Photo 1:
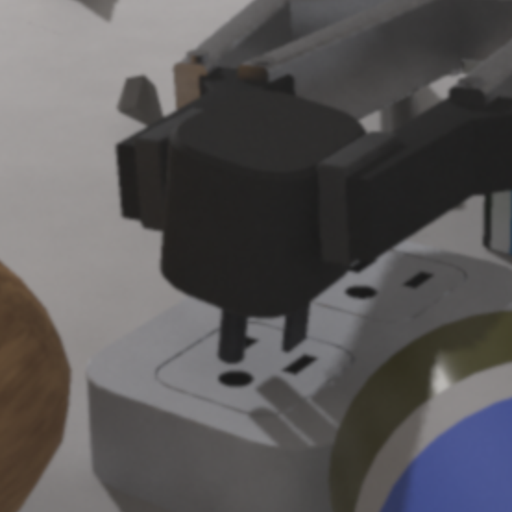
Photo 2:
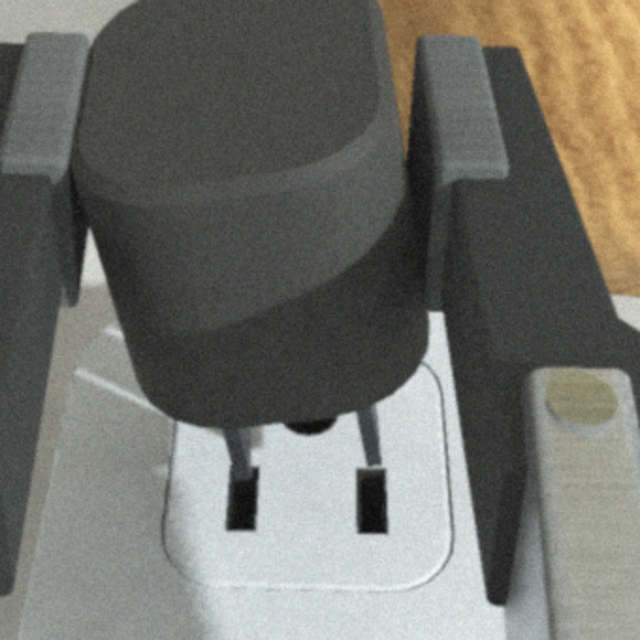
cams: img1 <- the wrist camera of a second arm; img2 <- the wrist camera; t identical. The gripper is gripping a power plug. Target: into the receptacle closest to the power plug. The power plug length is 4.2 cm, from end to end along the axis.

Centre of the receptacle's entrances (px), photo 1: (254, 365)
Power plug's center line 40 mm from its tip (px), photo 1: (268, 141)
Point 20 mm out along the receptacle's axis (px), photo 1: (252, 264)
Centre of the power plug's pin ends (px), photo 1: (248, 345)

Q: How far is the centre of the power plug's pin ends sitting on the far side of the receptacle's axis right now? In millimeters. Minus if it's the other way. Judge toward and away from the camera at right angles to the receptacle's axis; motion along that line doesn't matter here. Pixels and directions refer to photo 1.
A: -2

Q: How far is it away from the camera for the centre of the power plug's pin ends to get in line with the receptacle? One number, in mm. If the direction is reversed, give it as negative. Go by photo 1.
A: 2

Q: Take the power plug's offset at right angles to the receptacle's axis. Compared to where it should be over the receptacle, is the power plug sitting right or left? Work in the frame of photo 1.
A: left

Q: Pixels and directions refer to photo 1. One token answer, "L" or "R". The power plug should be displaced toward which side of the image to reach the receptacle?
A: R
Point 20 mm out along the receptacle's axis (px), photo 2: (301, 313)

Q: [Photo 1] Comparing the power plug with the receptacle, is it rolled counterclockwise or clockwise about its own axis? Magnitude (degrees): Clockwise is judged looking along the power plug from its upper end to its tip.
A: Counterclockwise, 3 deg
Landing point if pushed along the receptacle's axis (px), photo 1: (248, 369)
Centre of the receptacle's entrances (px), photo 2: (307, 457)
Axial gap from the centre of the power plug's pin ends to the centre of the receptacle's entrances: 5 mm

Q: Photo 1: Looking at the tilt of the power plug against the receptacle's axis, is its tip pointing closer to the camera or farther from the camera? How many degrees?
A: Farther, 5 deg

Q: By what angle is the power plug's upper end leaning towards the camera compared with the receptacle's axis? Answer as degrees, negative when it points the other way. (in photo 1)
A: 5
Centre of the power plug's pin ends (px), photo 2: (306, 409)

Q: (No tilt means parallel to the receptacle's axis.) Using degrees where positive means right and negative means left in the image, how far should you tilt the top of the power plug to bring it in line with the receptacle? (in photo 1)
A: -6°
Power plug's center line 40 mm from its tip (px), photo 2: (234, 89)
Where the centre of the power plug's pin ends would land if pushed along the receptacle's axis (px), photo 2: (308, 442)

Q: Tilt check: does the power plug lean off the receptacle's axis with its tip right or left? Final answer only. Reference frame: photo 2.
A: Right

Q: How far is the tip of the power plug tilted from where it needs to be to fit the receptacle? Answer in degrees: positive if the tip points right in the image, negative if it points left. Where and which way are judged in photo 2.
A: +7°
